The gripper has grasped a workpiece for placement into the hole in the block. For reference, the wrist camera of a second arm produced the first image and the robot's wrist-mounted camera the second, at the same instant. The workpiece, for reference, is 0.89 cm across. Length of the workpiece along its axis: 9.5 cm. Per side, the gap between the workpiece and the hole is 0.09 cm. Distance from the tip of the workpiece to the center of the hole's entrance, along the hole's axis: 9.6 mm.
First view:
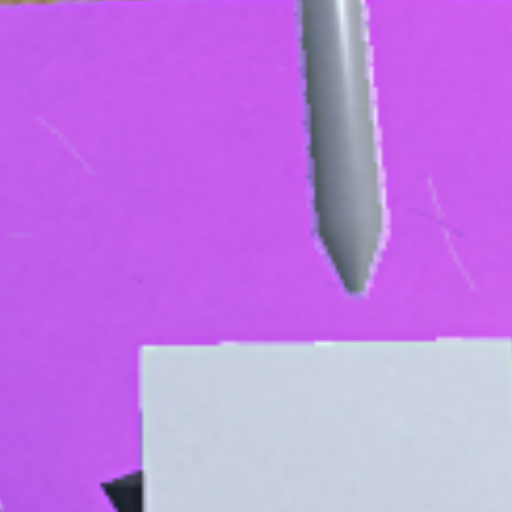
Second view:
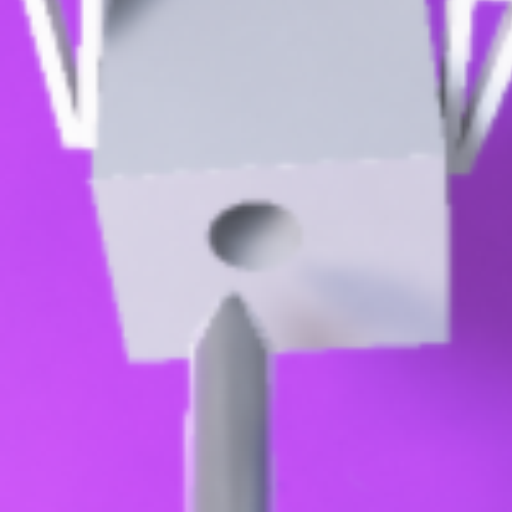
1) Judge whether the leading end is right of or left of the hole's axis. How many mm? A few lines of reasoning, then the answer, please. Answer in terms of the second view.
Leading end at (231, 295), hole at (255, 236)
Gap along the axis ≈ 9.6 mm
Pushed straight in, it lands at (231, 236)
Its miss has a component of 23.6 px left
Scale that way ≈ 8.85 px/mm
Offset = 23.6 / 8.85 = 2.7 mm
Answer: left, 2.7 mm

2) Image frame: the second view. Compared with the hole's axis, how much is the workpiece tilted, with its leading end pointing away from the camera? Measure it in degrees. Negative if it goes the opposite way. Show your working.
Leading end at (231, 295)
20 mm back along its center line: (231, 432)
If it were straight, that would be at (231, 432)
The difference has a component of 0.1 px toward the camera
At about 6.39 px/mm, that's 0.1 / 6.39 = 0.0 mm
Its tail end leans asin(0.0 / 20) = 0° that way
Answer: 0
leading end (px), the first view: (356, 297)
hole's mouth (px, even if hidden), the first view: (338, 377)
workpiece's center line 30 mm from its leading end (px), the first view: (336, 75)
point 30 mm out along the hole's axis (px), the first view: (320, 143)
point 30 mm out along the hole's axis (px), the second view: (257, 435)
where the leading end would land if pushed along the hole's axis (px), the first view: (362, 376)

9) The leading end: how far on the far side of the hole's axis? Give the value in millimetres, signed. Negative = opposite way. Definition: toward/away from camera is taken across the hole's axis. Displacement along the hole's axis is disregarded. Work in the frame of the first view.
0.2
